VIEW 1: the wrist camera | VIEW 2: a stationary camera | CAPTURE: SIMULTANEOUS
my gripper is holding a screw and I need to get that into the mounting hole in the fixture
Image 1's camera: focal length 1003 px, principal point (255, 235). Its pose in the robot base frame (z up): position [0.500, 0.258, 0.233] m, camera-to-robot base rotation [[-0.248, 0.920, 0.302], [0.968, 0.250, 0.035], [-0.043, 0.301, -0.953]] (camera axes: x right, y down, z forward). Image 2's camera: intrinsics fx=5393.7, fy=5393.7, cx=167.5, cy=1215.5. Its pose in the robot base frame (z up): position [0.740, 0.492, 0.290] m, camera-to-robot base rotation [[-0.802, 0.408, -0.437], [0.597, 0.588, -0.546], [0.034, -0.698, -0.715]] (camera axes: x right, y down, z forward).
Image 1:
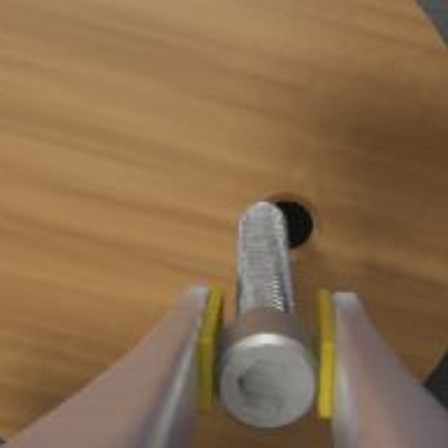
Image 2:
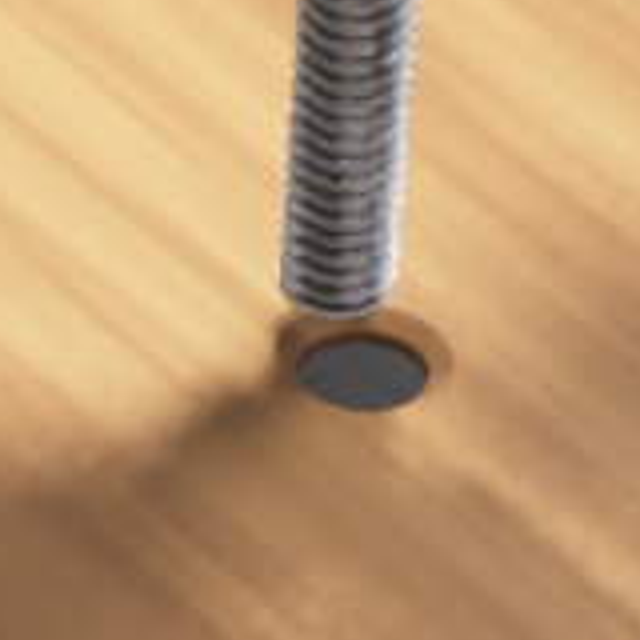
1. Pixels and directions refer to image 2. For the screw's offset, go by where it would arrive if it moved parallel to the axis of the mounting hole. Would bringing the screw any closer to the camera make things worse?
No

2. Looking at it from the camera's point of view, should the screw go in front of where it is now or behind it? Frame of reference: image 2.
front

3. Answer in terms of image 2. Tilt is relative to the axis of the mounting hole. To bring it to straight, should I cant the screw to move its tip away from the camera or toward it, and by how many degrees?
Tip toward the camera, 4°

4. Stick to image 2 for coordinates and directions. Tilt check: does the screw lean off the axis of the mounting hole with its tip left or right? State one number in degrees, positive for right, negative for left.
-1

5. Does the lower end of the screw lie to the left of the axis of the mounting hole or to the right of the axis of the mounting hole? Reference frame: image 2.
Left
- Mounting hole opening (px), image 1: (286, 227)
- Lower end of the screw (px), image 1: (262, 223)
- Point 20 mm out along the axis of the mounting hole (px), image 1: (284, 267)
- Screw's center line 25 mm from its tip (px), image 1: (264, 283)
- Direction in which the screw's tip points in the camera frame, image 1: [0.00, -0.35, 0.94]
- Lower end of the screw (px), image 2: (334, 286)
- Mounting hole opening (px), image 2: (363, 358)
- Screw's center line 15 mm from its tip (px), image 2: (349, 106)
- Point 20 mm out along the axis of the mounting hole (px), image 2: (382, 105)
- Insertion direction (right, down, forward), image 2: [-0.03, 0.70, 0.71]
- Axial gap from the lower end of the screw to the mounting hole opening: 3.1 mm
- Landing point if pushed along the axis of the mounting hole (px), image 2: (332, 324)
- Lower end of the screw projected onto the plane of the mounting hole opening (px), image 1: (263, 218)
